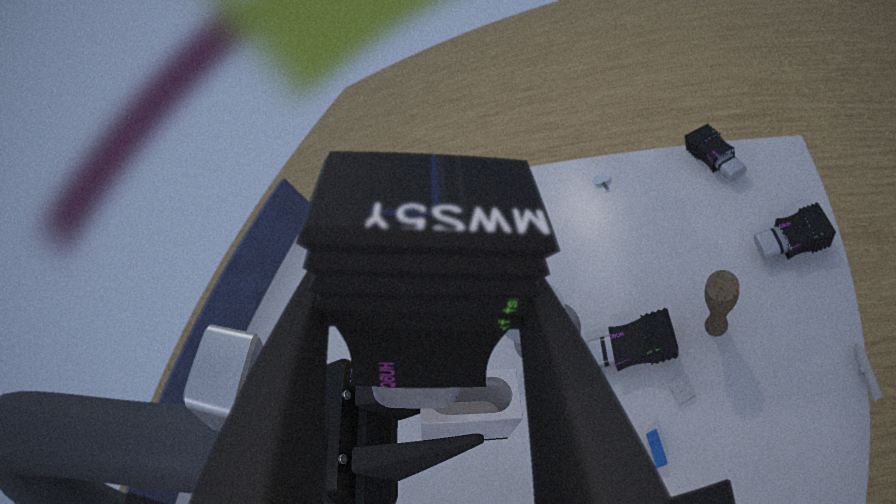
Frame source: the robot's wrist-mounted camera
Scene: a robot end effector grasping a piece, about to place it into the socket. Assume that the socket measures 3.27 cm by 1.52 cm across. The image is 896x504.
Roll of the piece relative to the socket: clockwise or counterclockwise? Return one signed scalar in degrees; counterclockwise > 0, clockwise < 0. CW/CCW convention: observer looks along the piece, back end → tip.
0
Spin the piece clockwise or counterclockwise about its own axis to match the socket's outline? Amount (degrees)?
0 deg
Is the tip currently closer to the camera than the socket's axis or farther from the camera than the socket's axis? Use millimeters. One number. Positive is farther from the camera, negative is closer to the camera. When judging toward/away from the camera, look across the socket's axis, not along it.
-3.0
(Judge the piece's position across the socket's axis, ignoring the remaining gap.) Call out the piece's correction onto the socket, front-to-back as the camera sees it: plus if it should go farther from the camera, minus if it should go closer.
+3.0 mm
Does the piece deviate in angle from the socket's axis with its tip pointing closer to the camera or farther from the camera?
Closer
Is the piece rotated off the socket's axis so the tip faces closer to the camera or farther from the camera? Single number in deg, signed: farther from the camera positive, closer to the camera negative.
-3
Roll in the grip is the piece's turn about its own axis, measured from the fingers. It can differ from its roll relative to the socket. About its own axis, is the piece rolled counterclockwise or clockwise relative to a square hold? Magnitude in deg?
0 deg
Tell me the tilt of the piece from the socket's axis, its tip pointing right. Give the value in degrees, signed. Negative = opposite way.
-3
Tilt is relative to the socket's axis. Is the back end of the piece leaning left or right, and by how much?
Right, 3°
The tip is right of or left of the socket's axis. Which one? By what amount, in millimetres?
Left, 20.7 mm
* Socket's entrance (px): (470, 395)
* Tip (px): (415, 392)
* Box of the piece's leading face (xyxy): [375, 375, 455, 408]
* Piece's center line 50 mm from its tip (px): (420, 316)
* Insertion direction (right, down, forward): [-0.04, 0.66, 0.75]
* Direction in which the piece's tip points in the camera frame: [-0.10, 0.69, 0.71]
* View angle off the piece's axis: 23 deg
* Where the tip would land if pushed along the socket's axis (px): (416, 397)
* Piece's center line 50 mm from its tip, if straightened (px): (409, 323)
